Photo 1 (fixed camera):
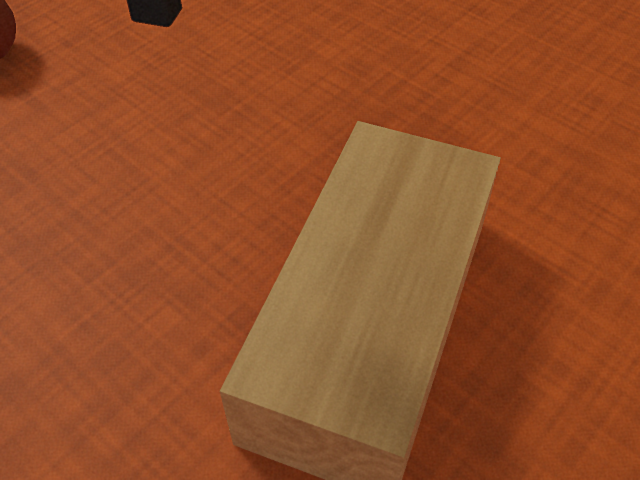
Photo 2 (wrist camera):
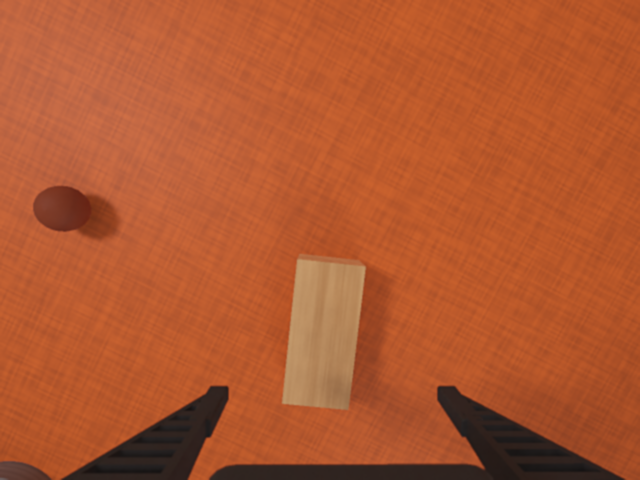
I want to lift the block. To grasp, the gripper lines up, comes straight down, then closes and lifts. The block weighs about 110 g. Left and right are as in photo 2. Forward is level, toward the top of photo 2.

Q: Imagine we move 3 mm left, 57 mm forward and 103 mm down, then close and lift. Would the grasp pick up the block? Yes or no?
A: No
